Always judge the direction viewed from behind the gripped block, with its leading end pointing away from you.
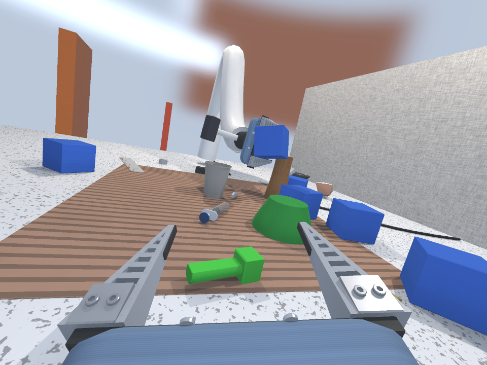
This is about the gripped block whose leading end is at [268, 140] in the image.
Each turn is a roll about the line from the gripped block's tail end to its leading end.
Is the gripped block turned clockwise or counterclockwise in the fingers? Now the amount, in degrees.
clockwise, 15°

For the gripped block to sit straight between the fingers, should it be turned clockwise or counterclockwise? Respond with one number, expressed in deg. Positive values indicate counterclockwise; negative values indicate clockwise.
15
